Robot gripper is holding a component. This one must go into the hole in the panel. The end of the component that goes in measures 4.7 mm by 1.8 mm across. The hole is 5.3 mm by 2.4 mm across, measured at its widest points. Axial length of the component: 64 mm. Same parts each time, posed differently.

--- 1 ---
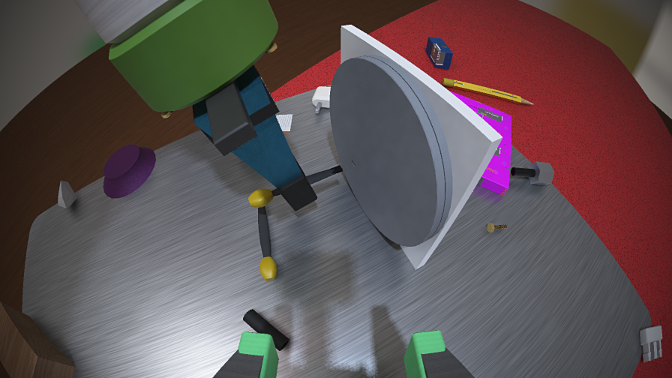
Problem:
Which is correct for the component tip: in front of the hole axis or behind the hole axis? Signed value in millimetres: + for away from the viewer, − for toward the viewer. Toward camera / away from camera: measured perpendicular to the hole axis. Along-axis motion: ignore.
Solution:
0.0

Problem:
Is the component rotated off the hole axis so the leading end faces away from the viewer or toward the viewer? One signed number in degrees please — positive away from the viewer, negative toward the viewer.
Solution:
0

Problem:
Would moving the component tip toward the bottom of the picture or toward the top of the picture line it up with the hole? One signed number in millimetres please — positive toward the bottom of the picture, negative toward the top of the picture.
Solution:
0.0

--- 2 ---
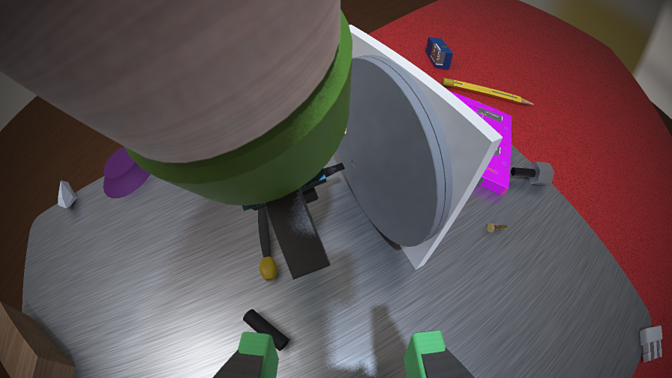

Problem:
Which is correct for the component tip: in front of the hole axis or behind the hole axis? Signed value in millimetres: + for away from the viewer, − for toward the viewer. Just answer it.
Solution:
0.5

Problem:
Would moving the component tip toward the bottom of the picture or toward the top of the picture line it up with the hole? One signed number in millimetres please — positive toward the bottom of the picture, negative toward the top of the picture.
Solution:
1.0

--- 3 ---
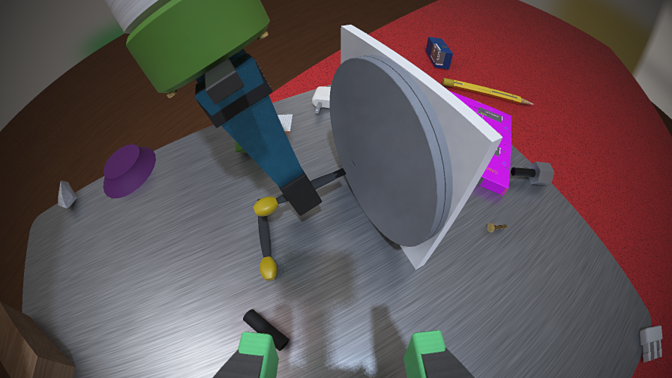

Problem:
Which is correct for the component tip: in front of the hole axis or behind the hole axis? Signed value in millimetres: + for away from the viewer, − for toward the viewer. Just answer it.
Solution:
-0.7

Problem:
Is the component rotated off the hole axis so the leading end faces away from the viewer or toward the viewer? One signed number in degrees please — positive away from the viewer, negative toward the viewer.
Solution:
-1

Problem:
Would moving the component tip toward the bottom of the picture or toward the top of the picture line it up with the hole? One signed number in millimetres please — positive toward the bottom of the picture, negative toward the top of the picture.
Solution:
-2.6

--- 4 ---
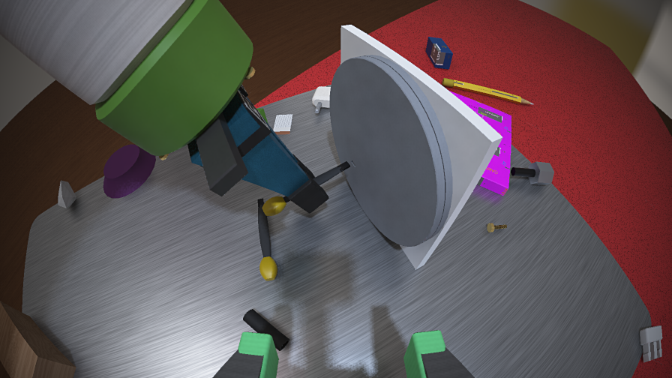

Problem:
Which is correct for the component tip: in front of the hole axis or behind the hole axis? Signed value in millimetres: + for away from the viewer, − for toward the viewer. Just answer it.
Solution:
-1.2

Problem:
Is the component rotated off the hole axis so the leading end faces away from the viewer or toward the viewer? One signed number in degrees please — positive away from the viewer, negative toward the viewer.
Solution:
-5

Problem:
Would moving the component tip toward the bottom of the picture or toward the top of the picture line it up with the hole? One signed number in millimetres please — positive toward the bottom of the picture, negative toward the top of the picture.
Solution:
1.0

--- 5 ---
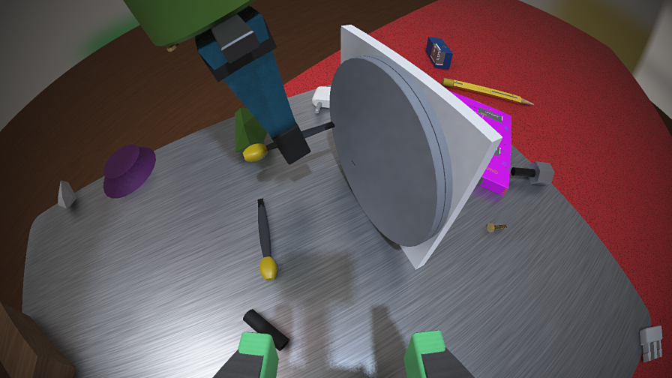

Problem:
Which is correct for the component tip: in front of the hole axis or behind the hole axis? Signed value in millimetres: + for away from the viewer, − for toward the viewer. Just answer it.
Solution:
4.9

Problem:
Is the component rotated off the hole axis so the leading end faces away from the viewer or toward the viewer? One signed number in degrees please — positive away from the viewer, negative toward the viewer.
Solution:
2

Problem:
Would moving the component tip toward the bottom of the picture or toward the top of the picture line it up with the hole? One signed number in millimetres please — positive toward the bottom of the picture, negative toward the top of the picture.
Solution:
30.0

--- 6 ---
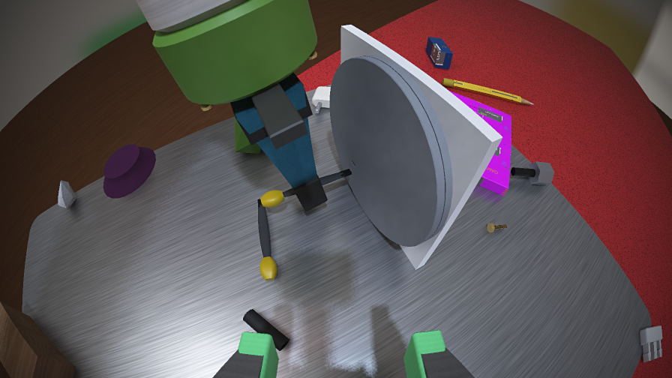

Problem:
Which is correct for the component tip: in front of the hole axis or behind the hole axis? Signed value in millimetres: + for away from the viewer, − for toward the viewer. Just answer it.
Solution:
4.9

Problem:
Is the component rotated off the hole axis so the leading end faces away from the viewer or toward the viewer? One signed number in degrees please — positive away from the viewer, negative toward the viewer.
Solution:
-4

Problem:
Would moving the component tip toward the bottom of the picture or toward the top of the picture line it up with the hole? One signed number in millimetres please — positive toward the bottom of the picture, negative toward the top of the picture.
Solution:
-4.2

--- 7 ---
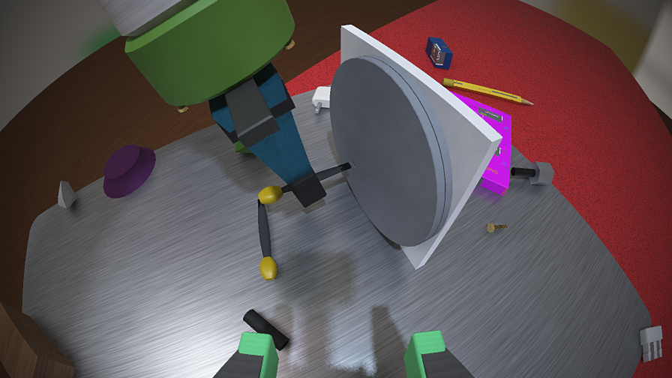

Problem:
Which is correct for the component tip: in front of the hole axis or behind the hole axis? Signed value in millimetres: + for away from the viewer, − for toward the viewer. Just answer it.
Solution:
0.3

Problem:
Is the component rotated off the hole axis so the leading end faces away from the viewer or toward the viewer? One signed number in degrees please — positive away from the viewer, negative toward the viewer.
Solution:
0

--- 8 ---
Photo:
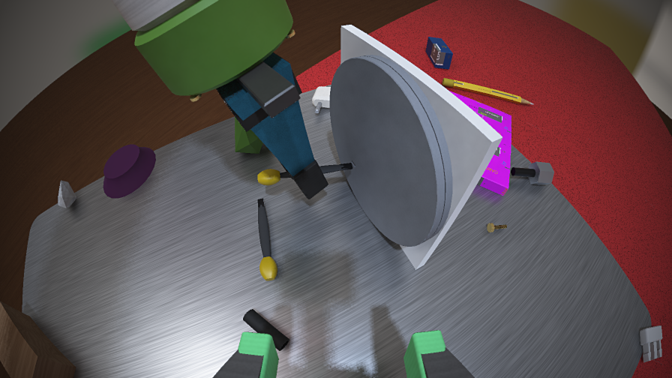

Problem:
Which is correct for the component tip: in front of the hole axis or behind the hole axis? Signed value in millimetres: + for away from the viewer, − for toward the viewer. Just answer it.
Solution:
1.2

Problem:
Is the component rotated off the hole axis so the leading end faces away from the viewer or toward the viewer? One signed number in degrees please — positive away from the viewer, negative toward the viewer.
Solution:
-10

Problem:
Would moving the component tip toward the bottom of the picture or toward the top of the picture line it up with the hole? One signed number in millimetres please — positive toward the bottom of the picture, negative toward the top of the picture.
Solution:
-1.0
